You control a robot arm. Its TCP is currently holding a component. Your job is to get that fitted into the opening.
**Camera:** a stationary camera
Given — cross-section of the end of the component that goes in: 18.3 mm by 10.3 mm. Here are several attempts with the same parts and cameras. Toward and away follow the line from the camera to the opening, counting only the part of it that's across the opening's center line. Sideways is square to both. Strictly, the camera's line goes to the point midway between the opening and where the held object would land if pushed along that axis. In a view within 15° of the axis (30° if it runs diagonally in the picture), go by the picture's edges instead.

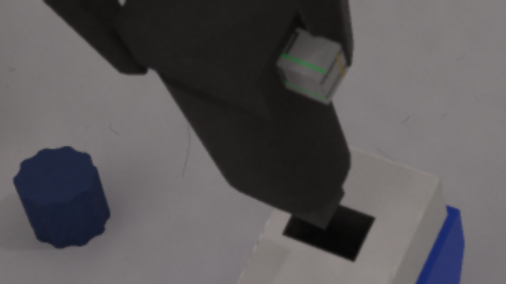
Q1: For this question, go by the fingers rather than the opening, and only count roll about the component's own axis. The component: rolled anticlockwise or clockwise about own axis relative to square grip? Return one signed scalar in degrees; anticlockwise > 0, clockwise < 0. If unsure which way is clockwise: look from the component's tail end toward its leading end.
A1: -23
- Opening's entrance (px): [328, 226]

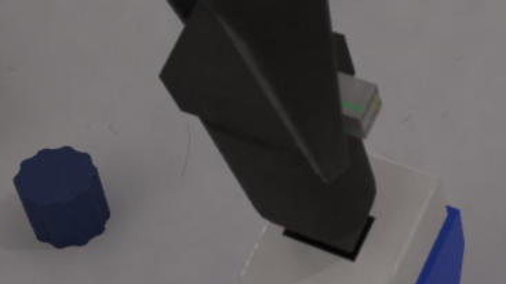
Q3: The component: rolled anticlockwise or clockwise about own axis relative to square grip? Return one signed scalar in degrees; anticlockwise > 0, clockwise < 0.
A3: 26
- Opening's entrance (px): [328, 226]

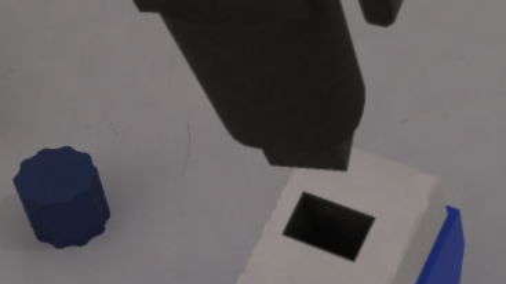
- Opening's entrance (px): [328, 226]

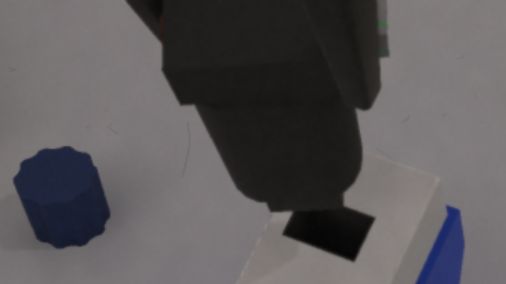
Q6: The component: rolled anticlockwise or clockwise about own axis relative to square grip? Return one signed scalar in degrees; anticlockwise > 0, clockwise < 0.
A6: 26
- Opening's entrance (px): [328, 226]

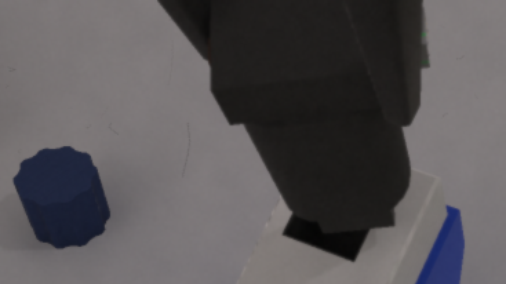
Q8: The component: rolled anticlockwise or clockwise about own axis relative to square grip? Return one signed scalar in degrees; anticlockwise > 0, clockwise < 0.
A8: 27
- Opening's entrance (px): [328, 226]

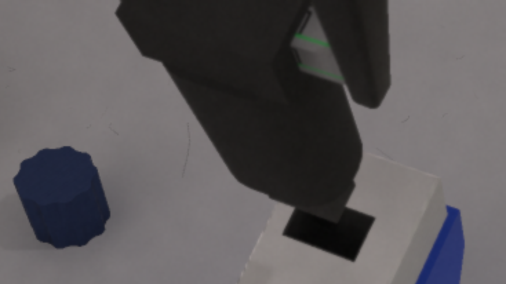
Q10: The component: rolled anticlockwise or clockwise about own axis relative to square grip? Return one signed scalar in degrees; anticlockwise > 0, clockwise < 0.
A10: 2
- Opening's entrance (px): [328, 226]

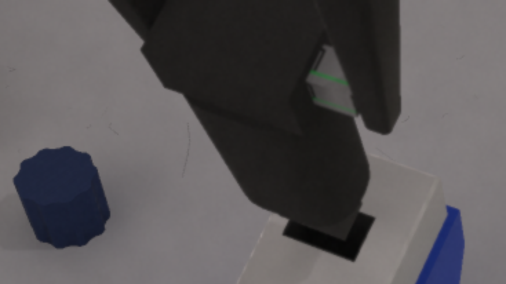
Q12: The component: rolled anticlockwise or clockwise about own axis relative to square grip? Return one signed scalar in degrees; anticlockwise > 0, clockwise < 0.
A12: 0
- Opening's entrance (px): [328, 226]

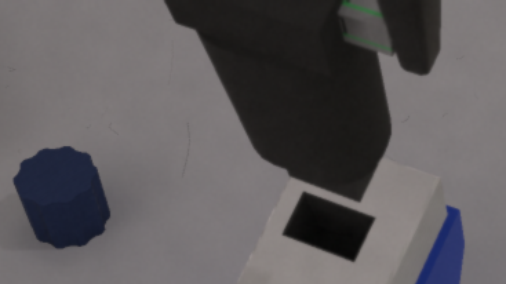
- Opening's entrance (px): [328, 226]
